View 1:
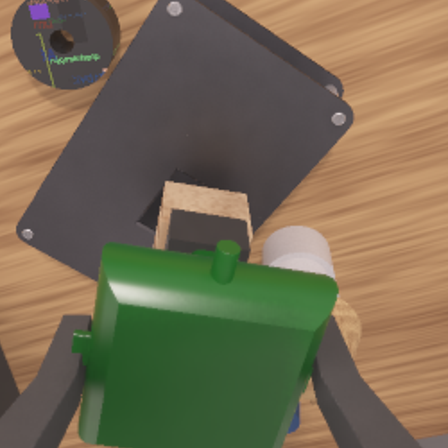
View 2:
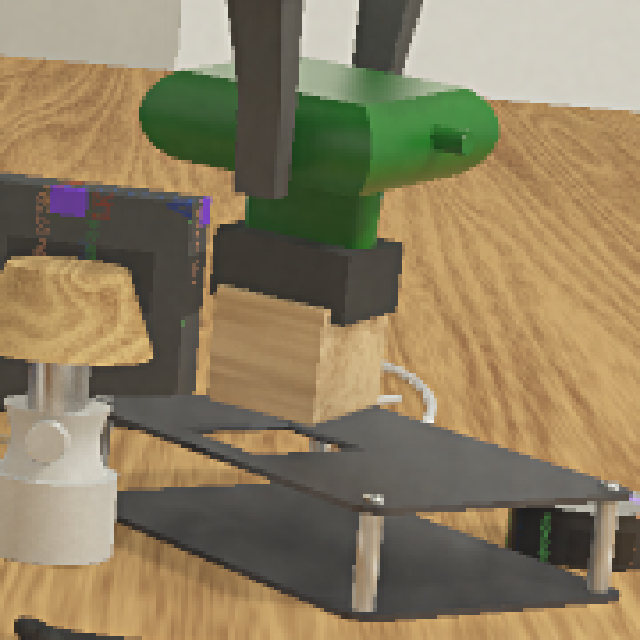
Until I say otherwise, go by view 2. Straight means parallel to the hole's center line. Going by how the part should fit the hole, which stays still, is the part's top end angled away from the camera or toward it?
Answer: The top end is angled 5 degrees toward the camera.

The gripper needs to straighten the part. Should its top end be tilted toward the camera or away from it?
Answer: away

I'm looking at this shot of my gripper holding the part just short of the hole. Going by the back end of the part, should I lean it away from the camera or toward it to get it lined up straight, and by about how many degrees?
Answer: Away from the camera, 5°

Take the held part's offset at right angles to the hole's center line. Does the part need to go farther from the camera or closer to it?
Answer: Farther from the camera, by 5.9 mm.

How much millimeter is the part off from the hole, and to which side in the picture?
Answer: 3.8 mm to the right

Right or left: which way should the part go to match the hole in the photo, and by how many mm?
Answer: Left, 3.8 mm

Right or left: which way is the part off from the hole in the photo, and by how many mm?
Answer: Right, 3.8 mm
